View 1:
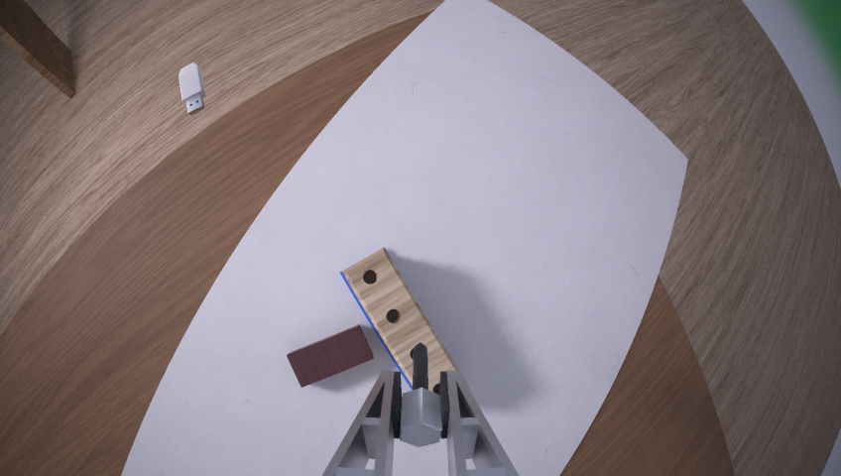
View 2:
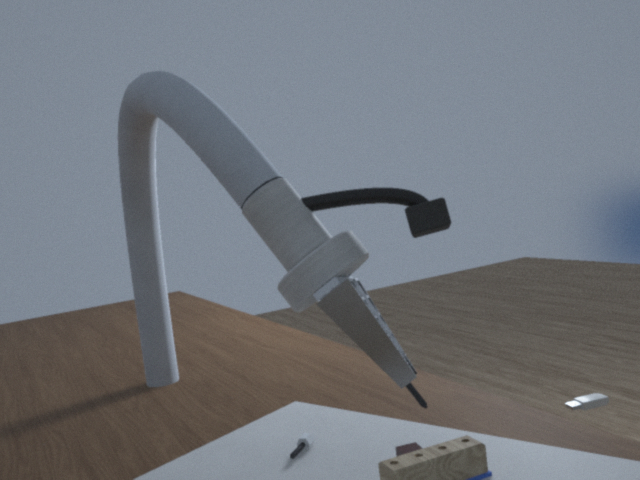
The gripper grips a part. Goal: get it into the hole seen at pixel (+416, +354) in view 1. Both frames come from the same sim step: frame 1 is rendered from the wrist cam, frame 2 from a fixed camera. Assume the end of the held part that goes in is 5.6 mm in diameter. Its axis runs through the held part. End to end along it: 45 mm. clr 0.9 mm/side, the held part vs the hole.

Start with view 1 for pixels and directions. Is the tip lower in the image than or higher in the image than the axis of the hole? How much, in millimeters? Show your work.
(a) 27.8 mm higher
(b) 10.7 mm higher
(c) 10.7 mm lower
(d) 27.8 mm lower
Tip at [420, 344], hole at [416, 354]
Gap along the axis ≈ 38.5 mm
Pushed straight in, it lands at [408, 334]
Its miss has a component of 20.2 px toward the top of the picture
Scale that way ≈ 1.89 px/mm
Offset = 20.2 / 1.89 = 10.7 mm
Answer: b
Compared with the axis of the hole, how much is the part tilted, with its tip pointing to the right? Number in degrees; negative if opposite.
7
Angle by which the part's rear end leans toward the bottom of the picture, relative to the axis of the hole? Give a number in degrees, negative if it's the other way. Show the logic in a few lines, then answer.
Tip at [420, 344]
30 mm back along its center line: [420, 400]
If it were straight, that would be at [434, 356]
The difference has a component of 46.5 px toward the bottom of the picture
At about 2.84 px/mm, that's 46.5 / 2.84 = 16.4 mm
Its rear end leans asin(16.4 / 30) = 33° that way, so its tip points toward the top of the picture
Answer: 33
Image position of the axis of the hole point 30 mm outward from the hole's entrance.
[427, 365]
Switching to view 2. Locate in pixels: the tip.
[426, 408]
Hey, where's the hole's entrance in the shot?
[418, 455]
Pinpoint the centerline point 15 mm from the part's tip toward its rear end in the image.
[415, 393]
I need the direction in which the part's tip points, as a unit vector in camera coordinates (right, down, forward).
[0.62, 0.78, -0.14]
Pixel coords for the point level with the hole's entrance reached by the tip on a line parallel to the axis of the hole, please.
[431, 452]
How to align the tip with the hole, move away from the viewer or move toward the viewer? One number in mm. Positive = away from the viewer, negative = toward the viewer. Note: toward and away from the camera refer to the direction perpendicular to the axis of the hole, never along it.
-3.8
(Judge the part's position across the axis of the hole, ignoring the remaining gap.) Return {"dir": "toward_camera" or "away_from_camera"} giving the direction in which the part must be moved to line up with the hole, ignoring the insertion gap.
{"dir": "toward_camera"}
